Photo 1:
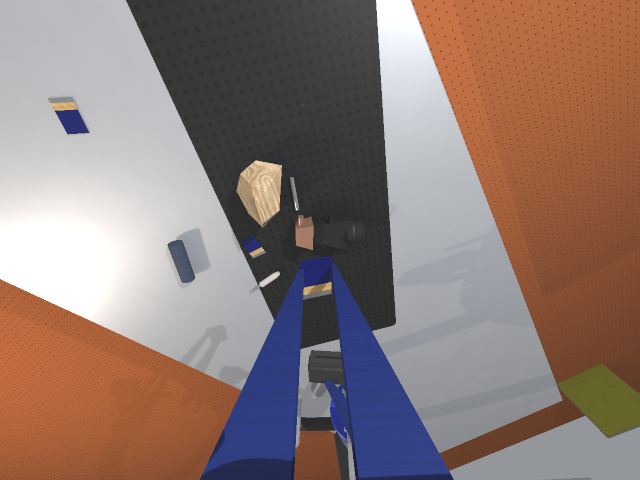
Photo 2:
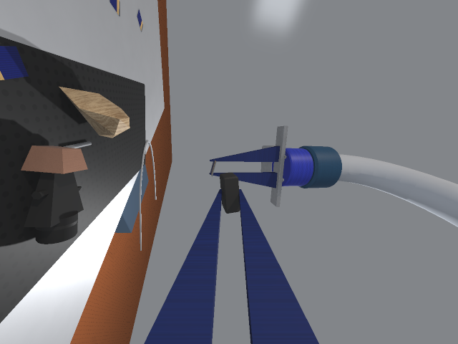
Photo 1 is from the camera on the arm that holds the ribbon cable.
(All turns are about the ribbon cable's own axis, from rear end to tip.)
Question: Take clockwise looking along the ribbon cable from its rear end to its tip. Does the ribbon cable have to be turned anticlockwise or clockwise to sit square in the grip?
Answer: clockwise
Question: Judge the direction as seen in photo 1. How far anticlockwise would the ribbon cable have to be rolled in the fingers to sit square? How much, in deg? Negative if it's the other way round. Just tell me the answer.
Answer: -14
